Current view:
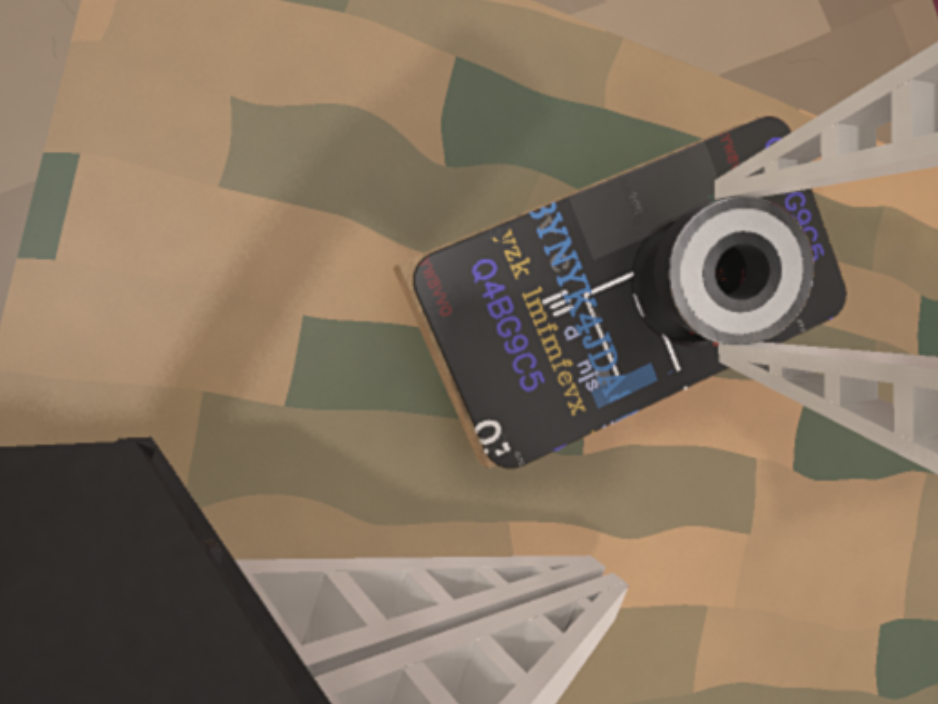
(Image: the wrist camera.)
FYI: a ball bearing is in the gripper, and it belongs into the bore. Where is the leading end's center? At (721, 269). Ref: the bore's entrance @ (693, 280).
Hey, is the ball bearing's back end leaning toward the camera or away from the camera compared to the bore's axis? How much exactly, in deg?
Toward, 7°

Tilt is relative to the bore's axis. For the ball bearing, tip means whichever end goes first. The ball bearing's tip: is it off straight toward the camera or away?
Away, by 7°.

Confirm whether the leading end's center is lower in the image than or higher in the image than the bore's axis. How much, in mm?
Higher, 3 mm

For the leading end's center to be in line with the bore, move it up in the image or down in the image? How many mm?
Down, 3 mm

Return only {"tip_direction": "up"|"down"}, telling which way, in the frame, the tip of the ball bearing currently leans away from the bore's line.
{"tip_direction": "up"}

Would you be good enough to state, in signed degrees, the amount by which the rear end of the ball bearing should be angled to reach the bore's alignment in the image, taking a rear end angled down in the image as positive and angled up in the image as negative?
-3°

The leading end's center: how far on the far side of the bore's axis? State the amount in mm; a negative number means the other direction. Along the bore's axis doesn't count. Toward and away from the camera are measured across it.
-1

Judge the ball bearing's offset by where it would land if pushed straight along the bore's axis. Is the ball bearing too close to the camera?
Yes.
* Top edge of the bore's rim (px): (692, 217)
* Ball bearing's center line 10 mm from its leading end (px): (737, 271)
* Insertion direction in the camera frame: [-0.18, -0.05, 0.98]
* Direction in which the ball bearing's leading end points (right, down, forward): [-0.06, -0.12, 0.99]
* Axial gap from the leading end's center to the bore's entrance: 18 mm
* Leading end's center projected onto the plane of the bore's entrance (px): (690, 271)
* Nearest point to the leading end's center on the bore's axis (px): (724, 280)
